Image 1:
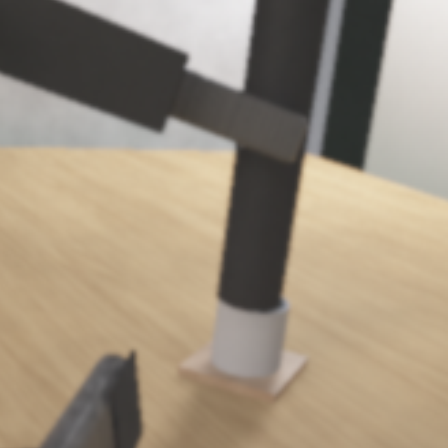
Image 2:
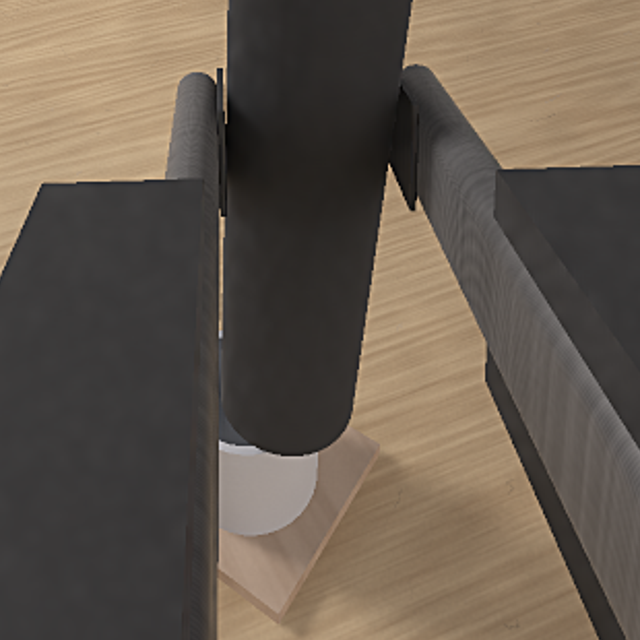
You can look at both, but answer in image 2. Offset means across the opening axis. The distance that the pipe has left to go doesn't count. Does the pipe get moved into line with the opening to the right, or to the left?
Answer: left

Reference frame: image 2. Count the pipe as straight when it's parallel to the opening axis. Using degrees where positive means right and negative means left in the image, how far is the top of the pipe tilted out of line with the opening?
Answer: 3°

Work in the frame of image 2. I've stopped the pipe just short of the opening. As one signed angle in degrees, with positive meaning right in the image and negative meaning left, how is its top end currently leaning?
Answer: 3°

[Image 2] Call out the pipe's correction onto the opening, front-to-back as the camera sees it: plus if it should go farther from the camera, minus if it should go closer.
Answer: +4.2 mm

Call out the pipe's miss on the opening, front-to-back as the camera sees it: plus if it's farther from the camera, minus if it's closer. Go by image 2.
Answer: -4.2 mm
